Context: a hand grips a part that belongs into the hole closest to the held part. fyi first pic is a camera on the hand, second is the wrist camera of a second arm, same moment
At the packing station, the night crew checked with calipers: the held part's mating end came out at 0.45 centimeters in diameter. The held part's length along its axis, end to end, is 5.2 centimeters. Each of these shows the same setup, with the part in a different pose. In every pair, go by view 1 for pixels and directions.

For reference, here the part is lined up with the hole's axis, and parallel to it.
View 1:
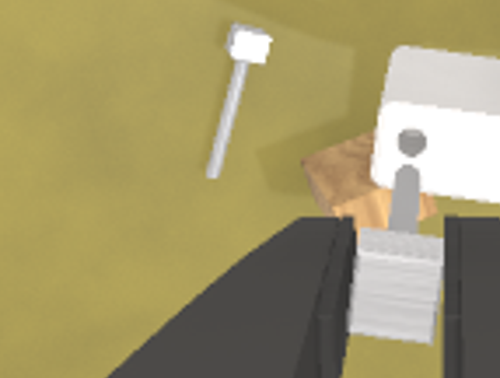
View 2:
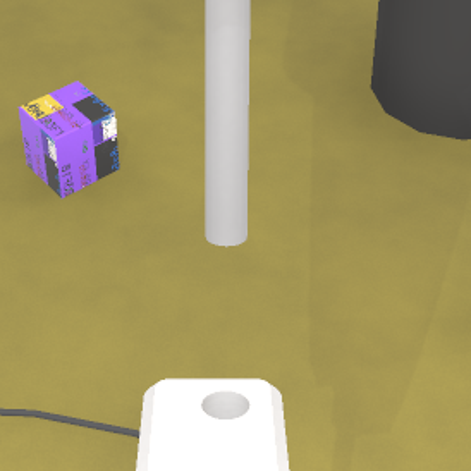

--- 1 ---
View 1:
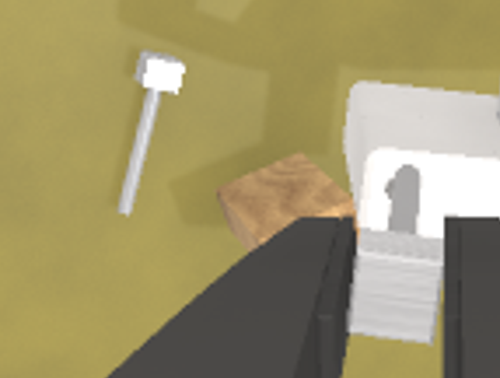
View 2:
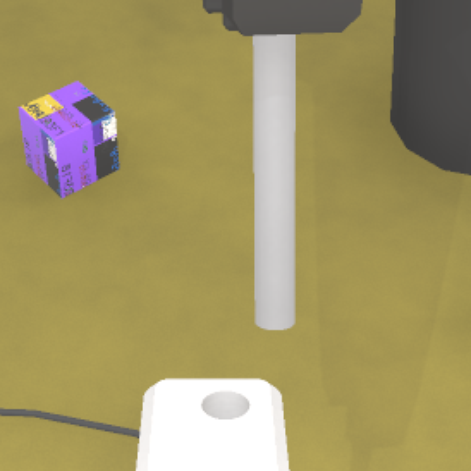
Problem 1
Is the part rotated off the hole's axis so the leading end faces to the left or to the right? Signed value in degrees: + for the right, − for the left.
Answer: 7
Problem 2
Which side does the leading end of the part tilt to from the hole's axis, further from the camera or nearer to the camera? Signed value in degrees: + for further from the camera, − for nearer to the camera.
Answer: 2
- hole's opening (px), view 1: [401, 189]
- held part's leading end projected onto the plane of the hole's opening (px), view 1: [401, 159]
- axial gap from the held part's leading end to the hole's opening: 10.6 mm

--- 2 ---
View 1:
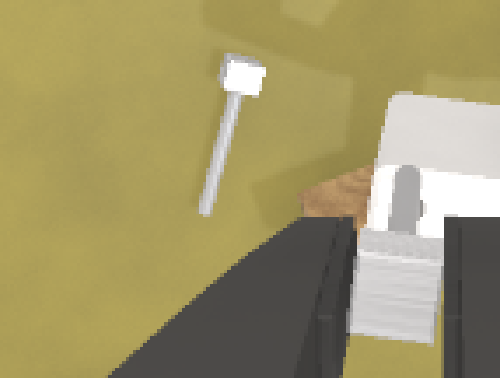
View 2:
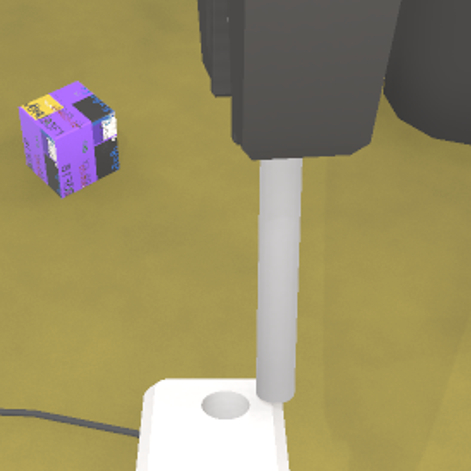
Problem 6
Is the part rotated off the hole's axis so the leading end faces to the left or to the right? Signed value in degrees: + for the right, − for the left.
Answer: 0
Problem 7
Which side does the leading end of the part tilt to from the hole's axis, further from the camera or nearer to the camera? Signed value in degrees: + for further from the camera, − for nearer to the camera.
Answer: 0
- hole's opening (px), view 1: [408, 208]
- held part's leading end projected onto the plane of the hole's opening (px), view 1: [408, 175]
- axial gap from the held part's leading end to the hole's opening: 1.2 mm

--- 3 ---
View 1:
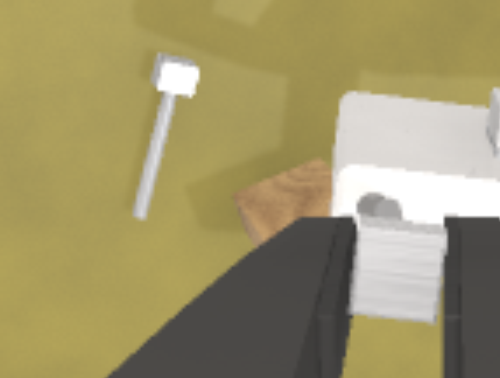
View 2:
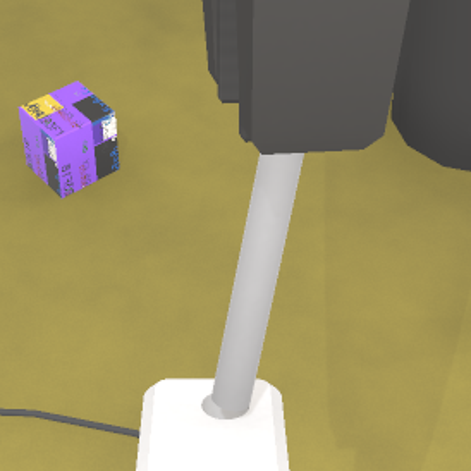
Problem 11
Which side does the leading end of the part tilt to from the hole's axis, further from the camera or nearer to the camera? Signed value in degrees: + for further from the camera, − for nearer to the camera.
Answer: 10
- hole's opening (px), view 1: [373, 207]
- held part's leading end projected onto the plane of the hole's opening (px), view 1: [387, 206]
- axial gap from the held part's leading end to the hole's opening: 2.4 mm

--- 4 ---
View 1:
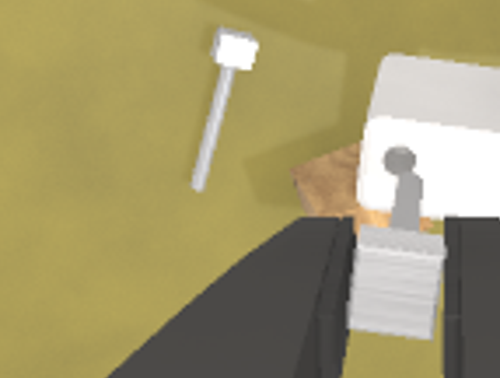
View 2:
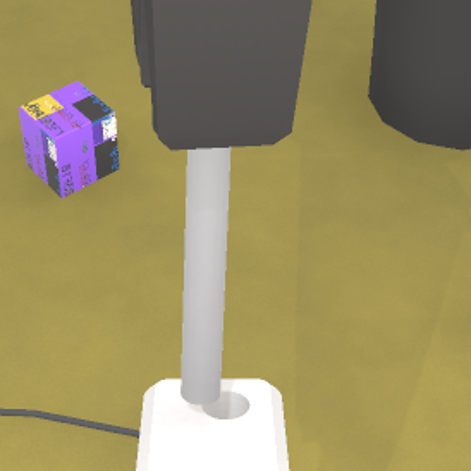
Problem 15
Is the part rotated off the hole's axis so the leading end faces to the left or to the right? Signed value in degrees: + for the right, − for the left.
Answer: 1
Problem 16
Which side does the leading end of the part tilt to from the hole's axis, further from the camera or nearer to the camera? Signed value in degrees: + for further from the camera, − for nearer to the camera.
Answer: 2
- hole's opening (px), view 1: [399, 160]
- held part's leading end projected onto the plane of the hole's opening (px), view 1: [410, 178]
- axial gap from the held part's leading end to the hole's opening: 3.1 mm

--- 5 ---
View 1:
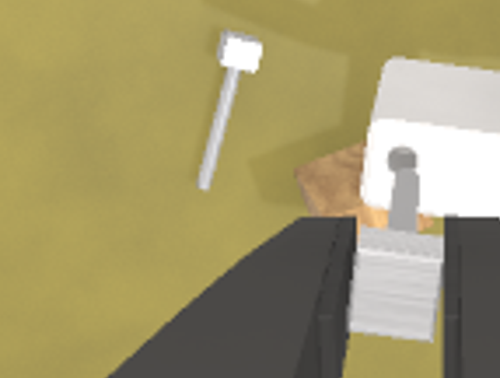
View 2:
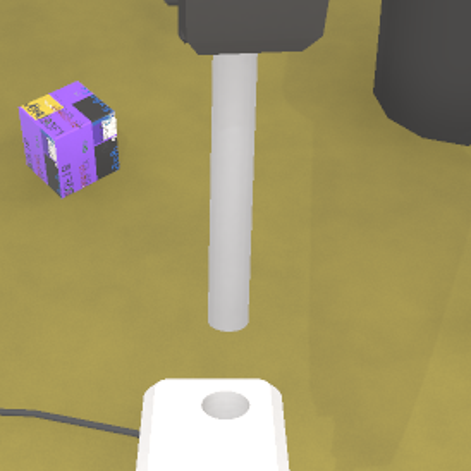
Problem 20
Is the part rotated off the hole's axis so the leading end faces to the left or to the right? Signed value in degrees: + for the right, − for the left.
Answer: 0
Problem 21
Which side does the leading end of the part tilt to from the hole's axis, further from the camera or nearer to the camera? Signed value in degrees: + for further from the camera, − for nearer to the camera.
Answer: 1
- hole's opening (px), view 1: [402, 160]
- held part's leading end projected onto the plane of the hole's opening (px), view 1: [409, 160]
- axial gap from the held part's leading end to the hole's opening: 11.9 mm
